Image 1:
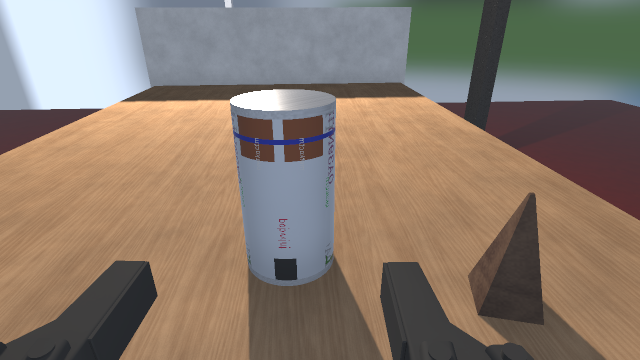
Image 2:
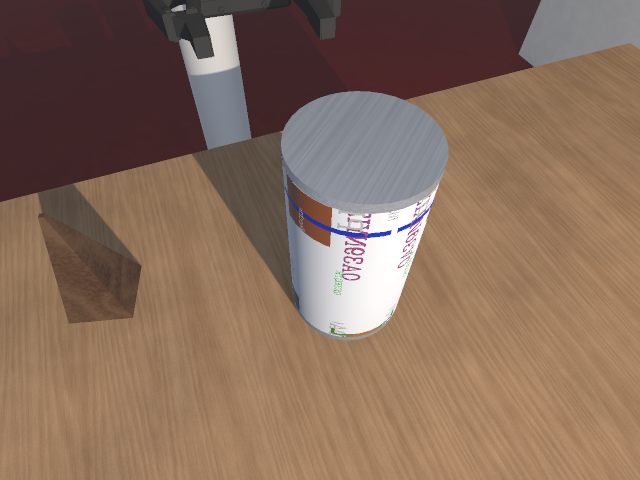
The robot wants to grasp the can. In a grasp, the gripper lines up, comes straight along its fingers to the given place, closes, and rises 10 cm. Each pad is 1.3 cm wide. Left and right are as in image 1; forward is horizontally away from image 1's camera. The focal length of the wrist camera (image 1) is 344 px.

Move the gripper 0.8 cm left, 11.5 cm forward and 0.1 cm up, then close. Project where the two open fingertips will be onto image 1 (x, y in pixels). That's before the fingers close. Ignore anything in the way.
(223, 149) and (337, 149)

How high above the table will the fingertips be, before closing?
9.6 cm

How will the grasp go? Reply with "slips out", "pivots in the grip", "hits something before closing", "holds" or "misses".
slips out
